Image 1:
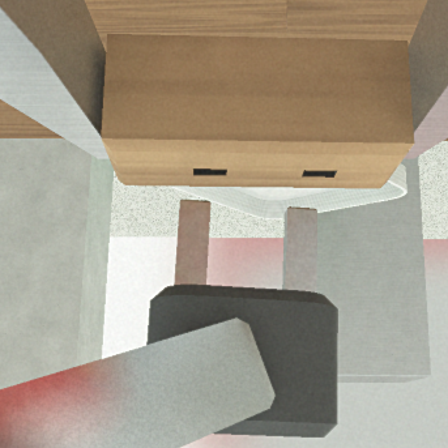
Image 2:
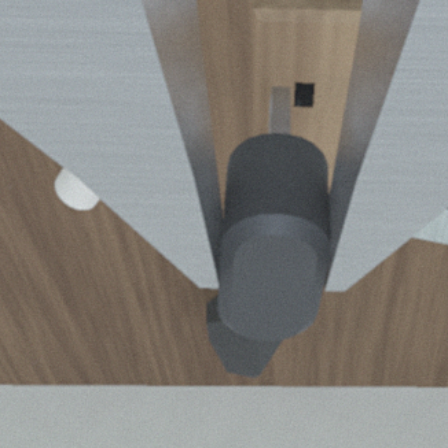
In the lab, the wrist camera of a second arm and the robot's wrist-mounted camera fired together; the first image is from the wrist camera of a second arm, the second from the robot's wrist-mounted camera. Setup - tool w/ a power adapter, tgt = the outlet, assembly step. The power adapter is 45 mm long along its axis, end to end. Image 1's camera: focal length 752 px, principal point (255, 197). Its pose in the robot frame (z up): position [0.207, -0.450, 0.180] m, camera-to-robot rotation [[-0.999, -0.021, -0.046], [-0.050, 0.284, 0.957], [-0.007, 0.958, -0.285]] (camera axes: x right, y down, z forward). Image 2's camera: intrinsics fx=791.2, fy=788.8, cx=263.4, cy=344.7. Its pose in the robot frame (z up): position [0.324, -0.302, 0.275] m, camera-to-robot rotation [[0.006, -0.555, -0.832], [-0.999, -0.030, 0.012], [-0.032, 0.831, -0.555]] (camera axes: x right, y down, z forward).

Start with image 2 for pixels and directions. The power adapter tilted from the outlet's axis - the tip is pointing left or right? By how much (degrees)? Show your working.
Tip at (275, 137)
30 mm back along its center line: (272, 235)
If it were straight, that would be at (271, 239)
The difference has a component of 1.2 px right
At about 4.9 px/mm, that's 1.2 / 4.9 = 0.2 mm
Its tail end leans asin(0.2 / 30) = 0° that way
Final answer: 0 deg
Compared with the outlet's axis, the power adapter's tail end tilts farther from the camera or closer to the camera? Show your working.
If it were straight, the power adapter would be seen about 42° from end-on
It's seen about 40° from end-on
Its tail end leans 42 - 40 = 2° closer to the camera, so its tip points farther from the camera
Final answer: closer
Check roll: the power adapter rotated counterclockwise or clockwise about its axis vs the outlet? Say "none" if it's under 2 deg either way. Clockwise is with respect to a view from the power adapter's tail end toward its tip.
clockwise
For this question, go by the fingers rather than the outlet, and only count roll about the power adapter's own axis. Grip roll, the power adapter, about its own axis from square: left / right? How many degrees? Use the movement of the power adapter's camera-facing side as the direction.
4 deg right
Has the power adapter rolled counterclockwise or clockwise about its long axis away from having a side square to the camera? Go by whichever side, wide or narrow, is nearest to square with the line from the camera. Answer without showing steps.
clockwise
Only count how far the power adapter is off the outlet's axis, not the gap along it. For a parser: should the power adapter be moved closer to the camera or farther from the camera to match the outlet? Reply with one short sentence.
It should be moved farther from the camera.
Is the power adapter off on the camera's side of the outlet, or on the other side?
the camera's side
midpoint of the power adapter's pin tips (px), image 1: (248, 205)
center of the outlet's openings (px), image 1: (264, 173)
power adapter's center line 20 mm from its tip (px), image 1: (244, 302)
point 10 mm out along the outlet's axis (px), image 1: (265, 221)
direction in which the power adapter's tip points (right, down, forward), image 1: [0.04, -0.96, 0.29]
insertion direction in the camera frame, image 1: [0.00, -0.96, 0.28]
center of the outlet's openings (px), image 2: (301, 133)
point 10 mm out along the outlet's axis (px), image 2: (301, 164)
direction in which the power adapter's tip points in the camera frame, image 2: [0.03, -0.81, 0.58]
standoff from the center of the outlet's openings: 5.1 mm
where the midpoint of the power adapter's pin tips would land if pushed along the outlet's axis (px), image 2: (275, 122)
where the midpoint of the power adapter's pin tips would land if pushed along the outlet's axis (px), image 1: (248, 182)
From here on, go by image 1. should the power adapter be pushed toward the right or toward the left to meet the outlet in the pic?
toward the right
